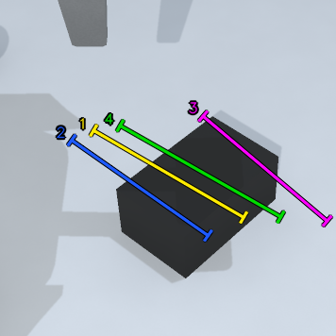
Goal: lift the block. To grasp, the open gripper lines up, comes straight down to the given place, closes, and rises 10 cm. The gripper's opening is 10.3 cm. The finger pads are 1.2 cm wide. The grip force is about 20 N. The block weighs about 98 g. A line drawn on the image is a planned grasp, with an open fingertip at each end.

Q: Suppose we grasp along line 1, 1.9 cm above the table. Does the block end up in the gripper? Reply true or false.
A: true
